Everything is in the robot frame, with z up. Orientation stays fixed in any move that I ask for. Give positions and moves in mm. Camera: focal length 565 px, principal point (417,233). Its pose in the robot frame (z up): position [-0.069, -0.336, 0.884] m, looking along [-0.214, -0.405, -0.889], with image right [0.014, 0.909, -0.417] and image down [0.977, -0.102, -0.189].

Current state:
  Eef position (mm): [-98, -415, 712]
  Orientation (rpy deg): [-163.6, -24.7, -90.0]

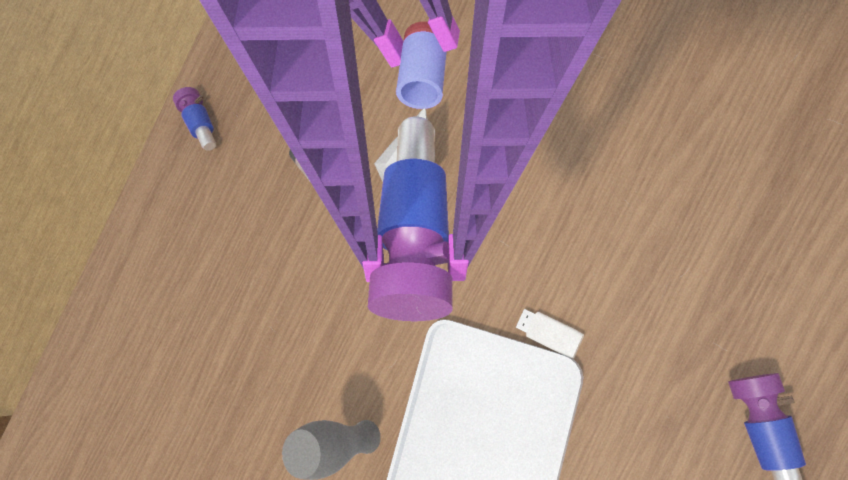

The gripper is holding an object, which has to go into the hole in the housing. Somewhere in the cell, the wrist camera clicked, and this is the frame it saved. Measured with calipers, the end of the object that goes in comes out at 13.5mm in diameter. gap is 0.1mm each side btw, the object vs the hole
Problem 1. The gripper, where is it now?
[-98, -415, 712]
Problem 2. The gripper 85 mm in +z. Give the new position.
[-98, -415, 797]
